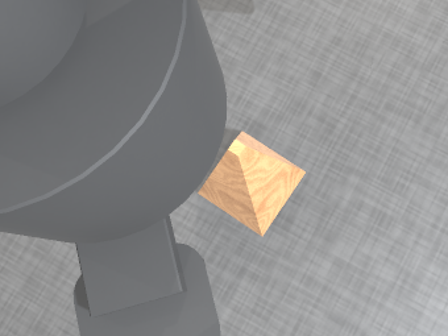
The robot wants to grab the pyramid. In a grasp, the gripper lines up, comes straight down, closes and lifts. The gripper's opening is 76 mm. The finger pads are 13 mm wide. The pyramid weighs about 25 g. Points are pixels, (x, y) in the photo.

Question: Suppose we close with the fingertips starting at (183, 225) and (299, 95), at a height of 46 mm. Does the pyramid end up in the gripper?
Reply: Yes.
